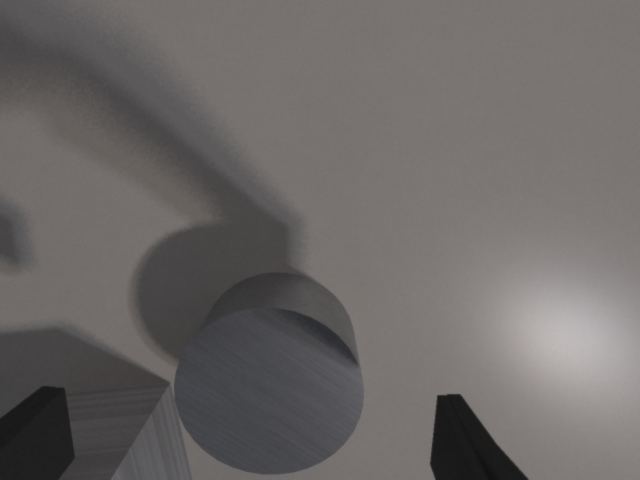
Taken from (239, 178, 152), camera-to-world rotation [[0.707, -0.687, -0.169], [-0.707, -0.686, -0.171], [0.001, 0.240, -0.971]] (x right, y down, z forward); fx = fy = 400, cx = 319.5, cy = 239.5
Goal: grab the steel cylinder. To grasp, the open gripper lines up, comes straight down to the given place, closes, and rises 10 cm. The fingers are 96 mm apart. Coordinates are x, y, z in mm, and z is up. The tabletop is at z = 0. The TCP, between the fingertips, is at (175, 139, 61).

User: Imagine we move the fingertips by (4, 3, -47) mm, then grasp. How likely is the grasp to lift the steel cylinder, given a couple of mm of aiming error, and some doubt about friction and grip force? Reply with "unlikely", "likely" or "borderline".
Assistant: likely

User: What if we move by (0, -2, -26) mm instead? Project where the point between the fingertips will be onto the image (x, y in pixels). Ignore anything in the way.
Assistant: (269, 375)
